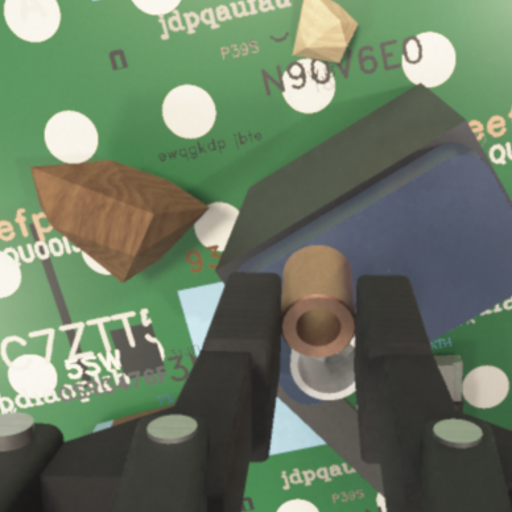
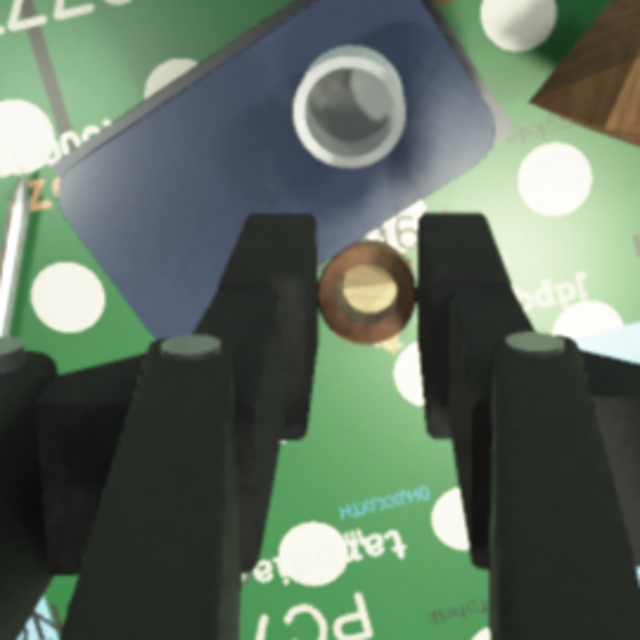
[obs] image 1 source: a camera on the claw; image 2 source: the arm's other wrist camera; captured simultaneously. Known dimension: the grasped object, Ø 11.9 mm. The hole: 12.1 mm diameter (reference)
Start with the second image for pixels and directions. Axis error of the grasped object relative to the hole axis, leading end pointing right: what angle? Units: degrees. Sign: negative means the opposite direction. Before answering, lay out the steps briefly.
Leading end at [370, 285]
10 mm back along its center line: [368, 290]
If it were straight, that would be at [370, 306]
The difference has a component of 1.7 px left
At about 8.15 px/mm, that's 1.7 / 8.15 = 0.2 mm
Its back end leans asin(0.2 / 10) = 1° that way, so its leading end points right
So: 1

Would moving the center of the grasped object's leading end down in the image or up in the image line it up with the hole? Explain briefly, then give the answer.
Leading end at [370, 285], hole at [349, 112]
Gap along the axis ≈ 9.1 mm
Pushed straight in, it lands at [370, 267]
Its miss has a component of 154.9 px down in the image
Scale that way ≈ 7.25 px/mm
Offset = 154.9 / 7.25 = 21.4 mm
So: up

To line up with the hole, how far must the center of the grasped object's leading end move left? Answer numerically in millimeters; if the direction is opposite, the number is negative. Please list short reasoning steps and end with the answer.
Leading end at [370, 285], hole at [349, 112]
Gap along the axis ≈ 9.1 mm
Pushed straight in, it lands at [370, 267]
Its miss has a component of 19.2 px right
Scale that way ≈ 7.38 px/mm
Offset = 19.2 / 7.38 = 2.6 mm
So: 2.6

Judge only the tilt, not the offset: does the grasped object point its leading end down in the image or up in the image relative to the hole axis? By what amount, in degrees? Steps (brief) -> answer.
Leading end at [370, 285]
10 mm back along its center line: [368, 290]
If it were straight, that would be at [370, 306]
The difference has a component of 15.4 px up in the image
At about 7.84 px/mm, that's 15.4 / 7.84 = 2.0 mm
Its back end leans asin(2.0 / 10) = 12° that way, so its leading end points down in the image
So: down, 12°
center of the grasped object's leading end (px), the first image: [317, 275]
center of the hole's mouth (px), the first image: [329, 365]
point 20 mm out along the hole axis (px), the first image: [329, 416]
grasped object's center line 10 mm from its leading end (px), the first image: [318, 306]
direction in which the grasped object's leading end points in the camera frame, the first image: [-0.04, -0.48, 0.87]
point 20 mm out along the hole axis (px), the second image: [346, 135]
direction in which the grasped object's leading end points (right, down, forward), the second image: [-0.01, -0.05, 1.00]
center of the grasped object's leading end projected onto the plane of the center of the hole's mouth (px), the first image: [317, 259]
